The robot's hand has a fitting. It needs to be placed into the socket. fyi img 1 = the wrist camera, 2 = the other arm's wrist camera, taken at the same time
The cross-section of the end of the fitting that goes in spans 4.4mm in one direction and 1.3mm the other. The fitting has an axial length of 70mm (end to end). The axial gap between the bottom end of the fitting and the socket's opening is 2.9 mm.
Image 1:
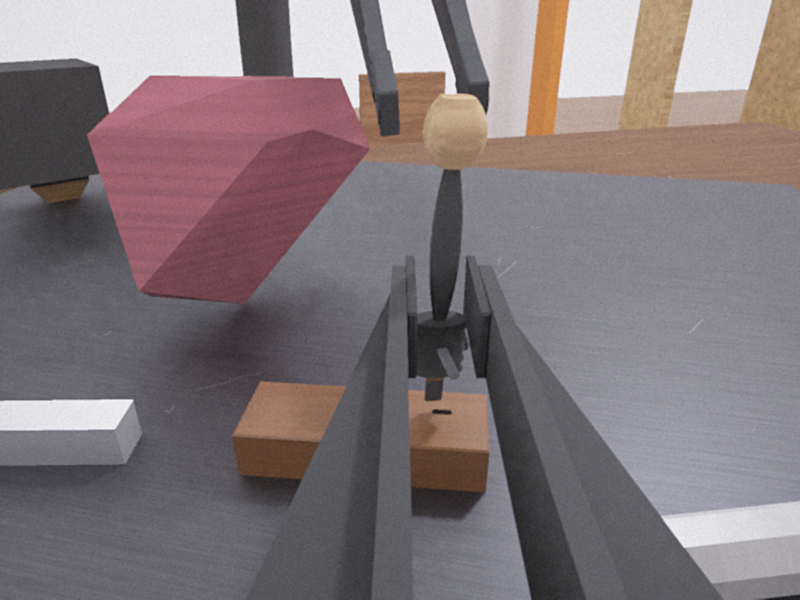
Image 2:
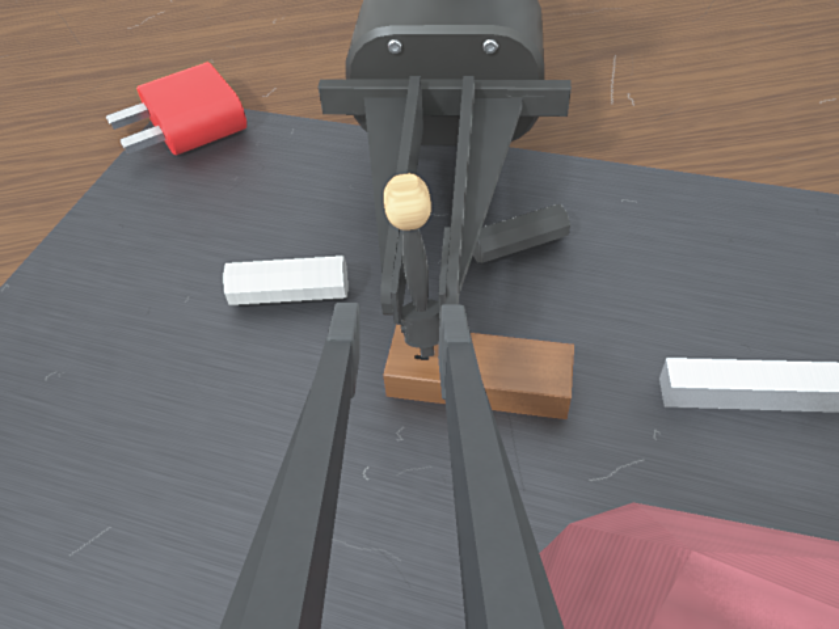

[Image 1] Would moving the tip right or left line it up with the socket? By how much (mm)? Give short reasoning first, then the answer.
Tip at [433, 399], socket at [441, 412]
Gap along the axis ≈ 2.9 mm
Pushed straight in, it lands at [432, 409]
Its miss has a component of 9.3 px left
Scale that way ≈ 4.13 px/mm
Offset = 9.3 / 4.13 = 2.3 mm
Answer: 2.3 mm right
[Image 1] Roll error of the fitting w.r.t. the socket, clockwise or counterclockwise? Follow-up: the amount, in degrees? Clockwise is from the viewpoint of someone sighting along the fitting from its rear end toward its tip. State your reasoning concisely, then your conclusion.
Across its tip, its midline runs from [424, 400] to [441, 398]
Matched to the socket, that would run from [424, 398] to [442, 400]
So it's rolled about 17° counterclockwise
Answer: 17 degrees counterclockwise
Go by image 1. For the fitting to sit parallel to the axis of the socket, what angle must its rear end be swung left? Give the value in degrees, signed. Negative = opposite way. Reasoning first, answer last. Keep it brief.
Tip at [433, 399]
50 mm back along its center line: [449, 199]
If it were straight, that would be at [439, 199]
The difference has a component of 9.9 px right
At about 4.99 px/mm, that's 9.9 / 4.99 = 2.0 mm
Its rear end leans asin(2.0 / 50) = 2° that way, so its tip points left
Answer: +2
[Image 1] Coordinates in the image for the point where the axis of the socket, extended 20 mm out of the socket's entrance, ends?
[444, 341]
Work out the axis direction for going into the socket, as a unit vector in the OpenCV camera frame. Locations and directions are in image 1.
[0.00, 0.88, 0.47]
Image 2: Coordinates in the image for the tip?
[427, 355]
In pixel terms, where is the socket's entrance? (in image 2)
[421, 357]
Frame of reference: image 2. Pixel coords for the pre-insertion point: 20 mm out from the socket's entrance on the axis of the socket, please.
[418, 317]
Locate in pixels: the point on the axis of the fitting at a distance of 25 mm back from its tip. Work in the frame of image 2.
[420, 303]
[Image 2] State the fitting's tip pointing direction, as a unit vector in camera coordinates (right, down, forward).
[0.09, 0.65, 0.76]
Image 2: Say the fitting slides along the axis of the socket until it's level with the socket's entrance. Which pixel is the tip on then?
[428, 360]
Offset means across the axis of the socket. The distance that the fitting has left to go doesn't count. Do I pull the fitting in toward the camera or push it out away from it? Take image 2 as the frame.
Push it out away from the camera, 1.4 mm.
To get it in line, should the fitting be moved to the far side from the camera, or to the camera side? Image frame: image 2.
To the far side from the camera, 1.4 mm.
